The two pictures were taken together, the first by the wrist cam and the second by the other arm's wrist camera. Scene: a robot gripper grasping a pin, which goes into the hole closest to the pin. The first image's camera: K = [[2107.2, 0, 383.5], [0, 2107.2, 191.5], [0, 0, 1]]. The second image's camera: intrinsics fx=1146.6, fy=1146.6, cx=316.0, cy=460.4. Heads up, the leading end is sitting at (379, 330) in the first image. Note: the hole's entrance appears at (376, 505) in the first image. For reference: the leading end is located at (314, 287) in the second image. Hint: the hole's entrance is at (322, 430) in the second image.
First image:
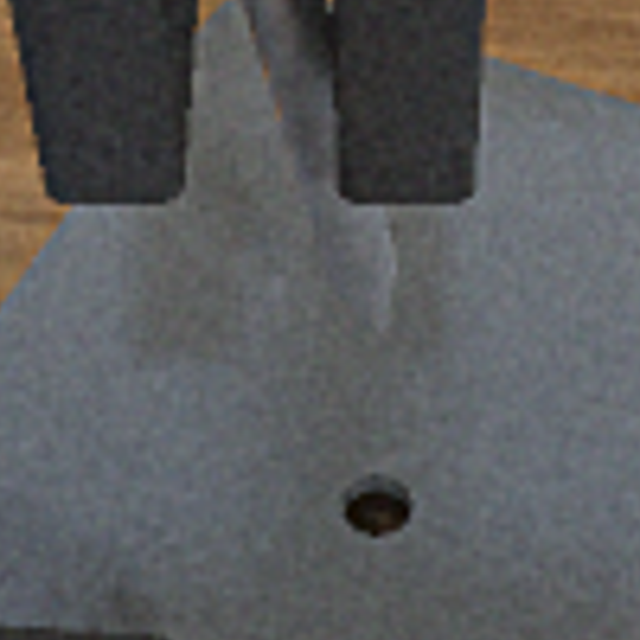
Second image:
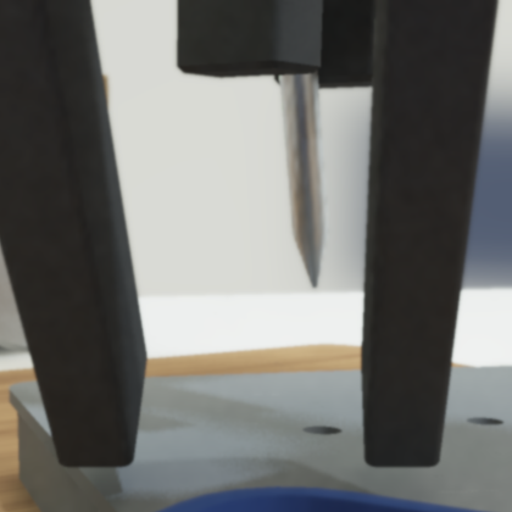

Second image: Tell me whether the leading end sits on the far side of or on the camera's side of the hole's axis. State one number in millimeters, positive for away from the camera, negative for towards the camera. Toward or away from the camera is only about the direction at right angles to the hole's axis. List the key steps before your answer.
The second image: leading end at (314, 287), hole at (322, 430)
The first image: leading end at (379, 330), hole at (376, 505)
Let g be the gap along the axis, d the offset away from the second image's camera, and s the offset to the right in the second image
s ≈ -2.0 mm
In the second image it looks 22.7 mm out along the axis: 0.98 g + 0.21 d = 22.7
In the first image it looks 0.3 mm across the axis (right is positive): 0.75 d + 0.66 s = 0.3
Solving: g = 22.7 mm, d = 2.2 mm
Answer: 2.2
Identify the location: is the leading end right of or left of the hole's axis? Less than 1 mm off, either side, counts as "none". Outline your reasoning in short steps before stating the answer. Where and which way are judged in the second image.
Leading end at (314, 287), hole at (322, 430)
Gap along the axis ≈ 22.8 mm
Pushed straight in, it lands at (310, 427)
Its miss has a component of 12.4 px left
Scale that way ≈ 6.1 px/mm
Offset = 12.4 / 6.1 = 2.0 mm
Answer: left
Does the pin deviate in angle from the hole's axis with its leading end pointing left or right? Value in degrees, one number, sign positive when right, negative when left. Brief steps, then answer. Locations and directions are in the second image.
Leading end at (314, 287)
30 mm back along its center line: (299, 91)
If it were straight, that would be at (321, 91)
The difference has a component of 21.3 px left
At about 6.56 px/mm, that's 21.3 / 6.56 = 3.2 mm
Its top leans asin(3.2 / 30) = 6° that way, so its leading end points right
Answer: 6
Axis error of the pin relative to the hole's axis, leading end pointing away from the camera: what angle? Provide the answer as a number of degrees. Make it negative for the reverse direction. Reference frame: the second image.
7
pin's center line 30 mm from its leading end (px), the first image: (310, 90)
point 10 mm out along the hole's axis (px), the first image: (376, 444)
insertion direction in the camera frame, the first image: [0.00, 0.64, 0.77]
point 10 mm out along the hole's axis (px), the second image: (324, 369)
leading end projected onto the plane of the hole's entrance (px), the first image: (379, 477)
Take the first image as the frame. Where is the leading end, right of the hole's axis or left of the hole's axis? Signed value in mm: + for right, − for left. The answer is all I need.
0.3
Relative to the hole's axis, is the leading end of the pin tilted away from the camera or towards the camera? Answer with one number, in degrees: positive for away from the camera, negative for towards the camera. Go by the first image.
0
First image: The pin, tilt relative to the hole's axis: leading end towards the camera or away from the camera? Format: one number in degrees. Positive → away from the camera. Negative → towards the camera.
0
